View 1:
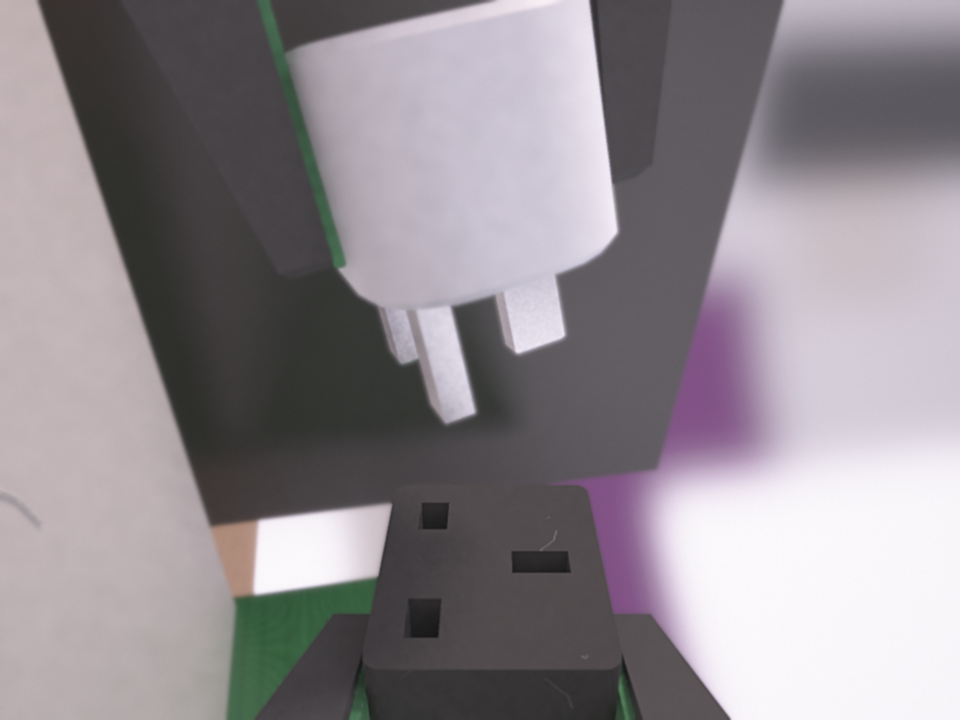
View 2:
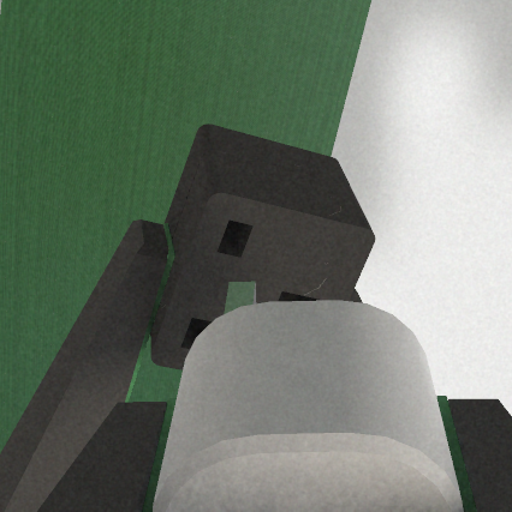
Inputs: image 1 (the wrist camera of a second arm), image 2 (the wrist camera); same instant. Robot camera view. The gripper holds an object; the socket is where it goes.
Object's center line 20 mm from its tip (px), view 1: (460, 226)
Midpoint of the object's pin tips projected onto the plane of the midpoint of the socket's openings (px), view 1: (490, 522)

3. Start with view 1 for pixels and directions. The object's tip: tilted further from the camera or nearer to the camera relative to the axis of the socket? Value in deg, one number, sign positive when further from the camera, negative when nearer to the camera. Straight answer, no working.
-1
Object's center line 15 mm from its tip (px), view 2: (307, 421)
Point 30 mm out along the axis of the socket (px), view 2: (287, 406)
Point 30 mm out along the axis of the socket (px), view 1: (490, 388)
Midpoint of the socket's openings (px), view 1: (491, 561)
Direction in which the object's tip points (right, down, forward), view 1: [0.20, 0.89, 0.42]
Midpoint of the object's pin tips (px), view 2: (306, 358)

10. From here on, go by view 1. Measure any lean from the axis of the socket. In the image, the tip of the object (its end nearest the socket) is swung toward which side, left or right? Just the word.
right

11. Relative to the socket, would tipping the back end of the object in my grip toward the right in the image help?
Yes
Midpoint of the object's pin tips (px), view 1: (489, 359)
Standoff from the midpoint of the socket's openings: 29.8 mm

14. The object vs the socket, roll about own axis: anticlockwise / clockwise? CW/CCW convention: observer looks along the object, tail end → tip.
Anticlockwise

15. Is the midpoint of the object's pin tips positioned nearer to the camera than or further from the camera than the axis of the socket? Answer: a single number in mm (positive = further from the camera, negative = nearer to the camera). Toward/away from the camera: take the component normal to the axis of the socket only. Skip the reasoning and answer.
9.3

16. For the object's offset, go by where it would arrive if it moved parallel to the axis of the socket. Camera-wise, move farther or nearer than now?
Nearer
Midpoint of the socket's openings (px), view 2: (262, 298)
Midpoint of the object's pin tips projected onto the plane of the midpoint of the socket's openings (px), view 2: (278, 257)
